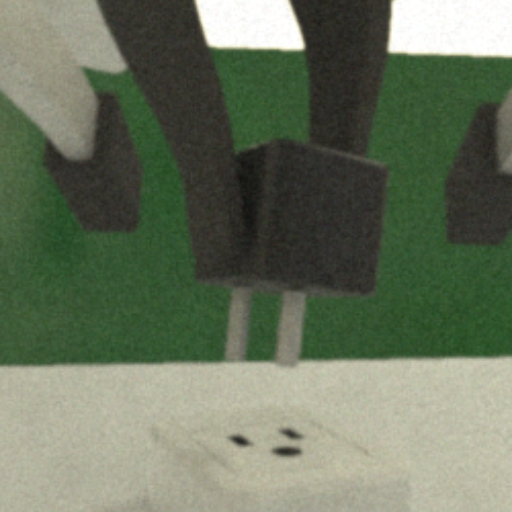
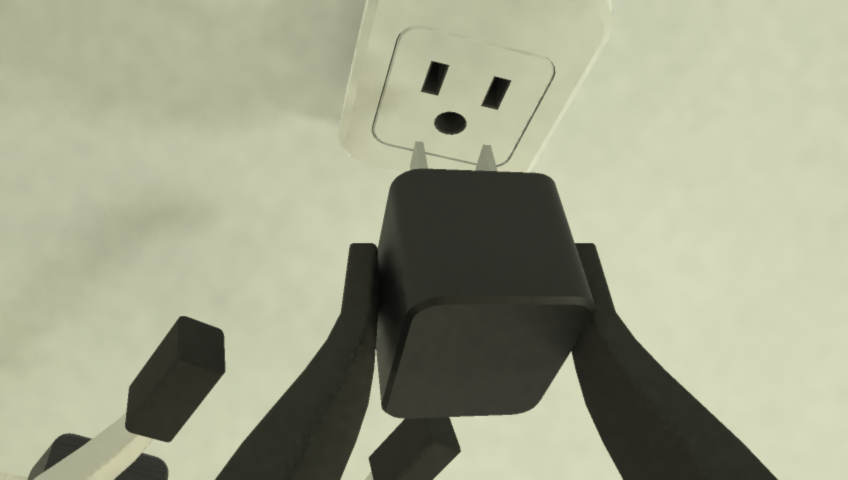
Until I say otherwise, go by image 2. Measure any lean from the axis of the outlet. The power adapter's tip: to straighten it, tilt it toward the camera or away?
Toward, by 4°.

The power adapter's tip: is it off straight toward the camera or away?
Away, by 4°.

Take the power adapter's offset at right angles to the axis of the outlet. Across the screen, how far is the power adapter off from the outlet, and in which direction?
1.9 mm to the left

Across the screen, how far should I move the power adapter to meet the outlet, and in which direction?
1.9 mm to the right

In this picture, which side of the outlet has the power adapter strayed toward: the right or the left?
It has strayed toward the left.

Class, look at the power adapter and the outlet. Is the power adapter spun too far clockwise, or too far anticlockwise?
anticlockwise

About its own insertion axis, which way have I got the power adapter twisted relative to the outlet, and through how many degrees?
Counterclockwise, through 4 degrees.

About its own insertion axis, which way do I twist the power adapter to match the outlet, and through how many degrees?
Clockwise, through 4 degrees.

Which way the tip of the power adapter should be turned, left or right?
It should be turned to the right.

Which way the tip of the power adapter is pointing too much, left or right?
It points too much to the left.

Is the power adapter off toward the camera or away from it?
away

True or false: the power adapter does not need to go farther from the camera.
True
